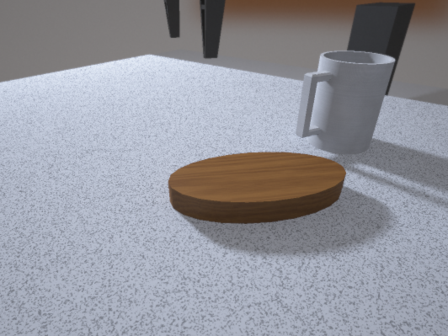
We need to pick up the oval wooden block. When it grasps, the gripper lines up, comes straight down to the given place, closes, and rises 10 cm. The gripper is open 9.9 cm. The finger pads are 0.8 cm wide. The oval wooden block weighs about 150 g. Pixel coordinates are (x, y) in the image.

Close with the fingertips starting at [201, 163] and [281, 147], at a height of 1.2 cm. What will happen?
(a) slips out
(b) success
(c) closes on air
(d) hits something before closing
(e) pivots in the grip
c
